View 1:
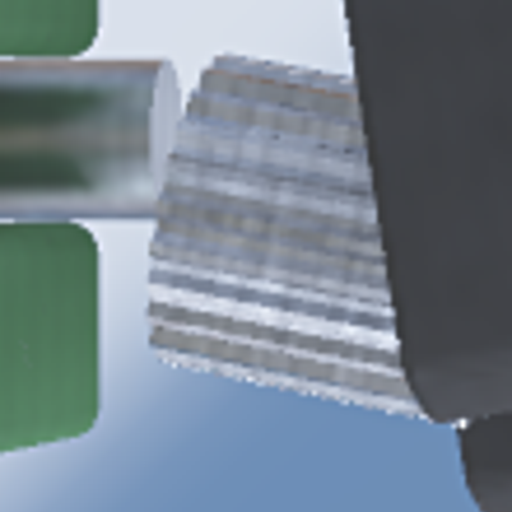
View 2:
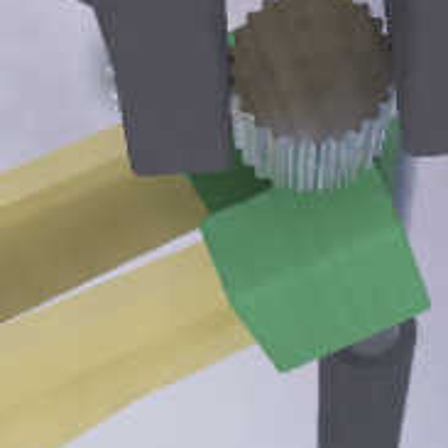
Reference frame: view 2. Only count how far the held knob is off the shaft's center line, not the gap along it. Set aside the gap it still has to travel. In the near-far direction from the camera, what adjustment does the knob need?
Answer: Move it farther from the camera.
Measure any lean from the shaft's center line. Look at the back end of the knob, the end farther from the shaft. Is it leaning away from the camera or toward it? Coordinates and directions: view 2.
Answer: Toward it
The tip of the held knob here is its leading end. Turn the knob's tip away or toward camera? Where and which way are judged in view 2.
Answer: toward
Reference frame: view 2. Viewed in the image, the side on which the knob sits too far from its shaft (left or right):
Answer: Left
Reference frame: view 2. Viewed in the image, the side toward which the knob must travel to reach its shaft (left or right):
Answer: Right
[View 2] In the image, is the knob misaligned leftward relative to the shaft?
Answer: Yes
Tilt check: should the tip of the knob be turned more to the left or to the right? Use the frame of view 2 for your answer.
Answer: right
